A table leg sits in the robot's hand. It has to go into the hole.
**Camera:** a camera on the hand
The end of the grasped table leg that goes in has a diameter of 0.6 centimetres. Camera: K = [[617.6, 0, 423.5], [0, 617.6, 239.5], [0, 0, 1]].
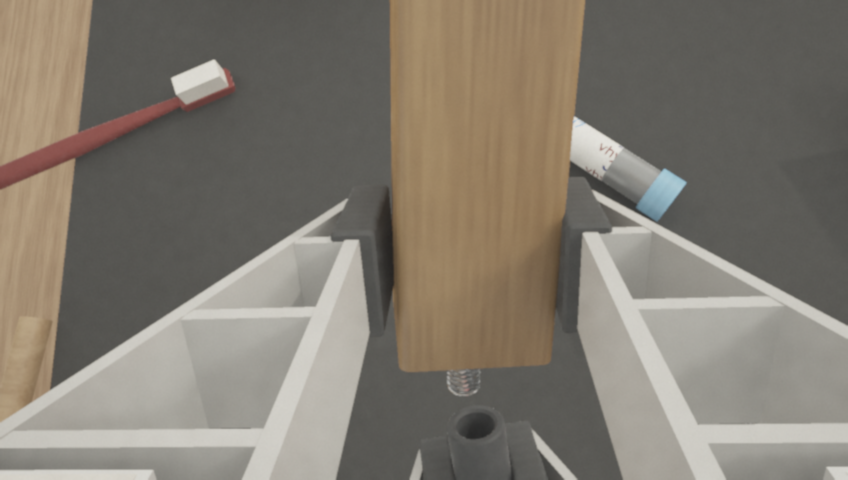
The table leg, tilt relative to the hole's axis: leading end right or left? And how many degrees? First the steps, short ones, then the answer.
Leading end at (463, 386)
50 mm back along its center line: (473, 112)
If it were straight, that would be at (419, 116)
The difference has a component of 53.3 px right
At about 6.76 px/mm, that's 53.3 / 6.76 = 7.9 mm
Its tail end leans asin(7.9 / 50) = 9° that way, so its leading end points left
So: 9 degrees left
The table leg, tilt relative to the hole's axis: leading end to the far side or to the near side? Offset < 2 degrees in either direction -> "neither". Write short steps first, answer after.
If it were straight, the table leg would be seen about 52° from end-on
It's seen about 52° from end-on
Its tail end leans 52 - 52 = 0°
So: neither
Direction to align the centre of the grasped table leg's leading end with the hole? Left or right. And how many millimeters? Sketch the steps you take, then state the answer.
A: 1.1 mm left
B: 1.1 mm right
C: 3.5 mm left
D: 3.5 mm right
Leading end at (463, 386), hole at (475, 423)
Gap along the axis ≈ 10.4 mm
Pushed straight in, it lands at (470, 430)
Its miss has a component of 5.7 px left
Scale that way ≈ 5.27 px/mm
Offset = 5.7 / 5.27 = 1.1 mm
So: B
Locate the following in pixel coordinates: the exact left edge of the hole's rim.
(455, 426)
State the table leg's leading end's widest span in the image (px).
32
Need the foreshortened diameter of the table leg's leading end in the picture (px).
20
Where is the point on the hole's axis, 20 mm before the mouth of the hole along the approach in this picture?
(461, 335)
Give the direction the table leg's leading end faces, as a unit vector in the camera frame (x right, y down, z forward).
[0.00, 0.91, 0.42]
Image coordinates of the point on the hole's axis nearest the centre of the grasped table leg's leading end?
(468, 379)
